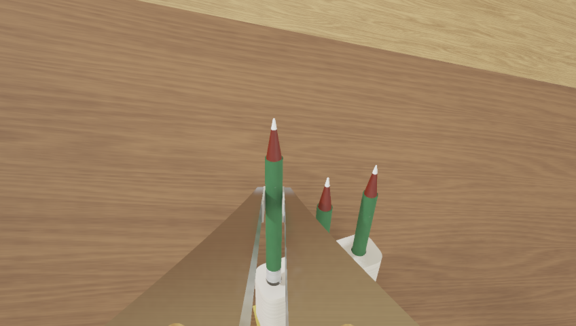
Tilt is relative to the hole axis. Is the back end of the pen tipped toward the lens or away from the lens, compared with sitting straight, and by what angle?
Away from the lens, 5°
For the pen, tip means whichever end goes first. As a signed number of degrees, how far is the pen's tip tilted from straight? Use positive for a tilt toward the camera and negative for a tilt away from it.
+5°
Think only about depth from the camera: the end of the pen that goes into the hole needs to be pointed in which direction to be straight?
Away from the camera
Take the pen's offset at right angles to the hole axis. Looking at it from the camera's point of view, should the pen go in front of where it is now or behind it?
behind
